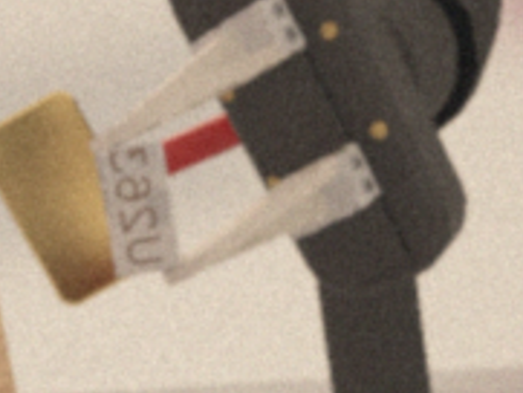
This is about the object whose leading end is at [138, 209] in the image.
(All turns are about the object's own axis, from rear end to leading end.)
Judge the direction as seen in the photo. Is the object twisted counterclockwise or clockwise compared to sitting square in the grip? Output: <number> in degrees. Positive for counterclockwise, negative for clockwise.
-19
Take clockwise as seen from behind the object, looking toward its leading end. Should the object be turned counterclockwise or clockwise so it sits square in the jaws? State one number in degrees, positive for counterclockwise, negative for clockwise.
-19
